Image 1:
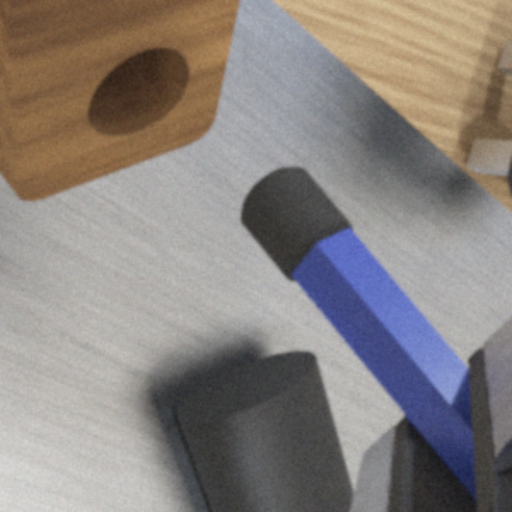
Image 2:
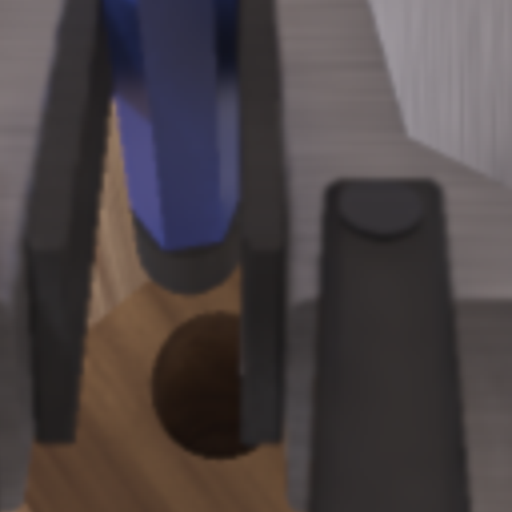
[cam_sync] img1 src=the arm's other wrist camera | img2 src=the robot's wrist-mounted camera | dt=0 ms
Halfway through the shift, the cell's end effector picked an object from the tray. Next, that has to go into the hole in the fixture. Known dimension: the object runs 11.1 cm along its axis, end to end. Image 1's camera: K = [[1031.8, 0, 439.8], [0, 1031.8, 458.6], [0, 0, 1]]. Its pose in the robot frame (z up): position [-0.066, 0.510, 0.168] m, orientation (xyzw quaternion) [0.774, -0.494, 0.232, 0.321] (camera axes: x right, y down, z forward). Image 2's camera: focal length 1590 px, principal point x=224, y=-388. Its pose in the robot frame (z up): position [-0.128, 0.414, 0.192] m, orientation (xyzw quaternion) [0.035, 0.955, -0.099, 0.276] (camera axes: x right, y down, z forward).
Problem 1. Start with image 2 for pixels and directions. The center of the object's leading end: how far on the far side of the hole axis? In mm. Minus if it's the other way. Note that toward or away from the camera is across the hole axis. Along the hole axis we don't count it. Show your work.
Image 2: leading end at x=190, y=243, hole at x=220, y=383
Image 1: leading end at x=269, y=192, hole at x=140, y=94
Let g be the gap along the axis, d the offset away from image 2's camera, and s the offset to the right in image 2
s ≈ -2.4 mm
In image 2 it looks 12.0 mm out along the axis: 0.29 g + 0.96 d + 0.02 s = 12.0
In image 1 it looks 17.5 mm out along the axis: 0.84 g + 0.51 d + 0.21 s = 17.5
Solving: g = 16.9 mm, d = 7.4 mm
Final answer: +7.4
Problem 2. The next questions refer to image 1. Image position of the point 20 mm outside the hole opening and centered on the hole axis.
x=238, y=217
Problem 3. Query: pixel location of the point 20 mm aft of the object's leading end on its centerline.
x=370, y=312
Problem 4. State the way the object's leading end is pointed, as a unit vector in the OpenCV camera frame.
[-0.63, -0.76, 0.15]
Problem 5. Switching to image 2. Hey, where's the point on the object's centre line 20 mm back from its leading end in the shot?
x=183, y=153
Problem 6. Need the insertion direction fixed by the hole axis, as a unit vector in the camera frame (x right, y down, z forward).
[0.01, 0.68, 0.74]
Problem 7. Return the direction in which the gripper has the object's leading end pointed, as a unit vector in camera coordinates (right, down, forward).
[0.02, 0.68, 0.74]
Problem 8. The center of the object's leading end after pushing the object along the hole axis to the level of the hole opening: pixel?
x=193, y=308
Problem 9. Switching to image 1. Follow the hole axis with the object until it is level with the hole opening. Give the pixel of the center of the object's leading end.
x=188, y=92
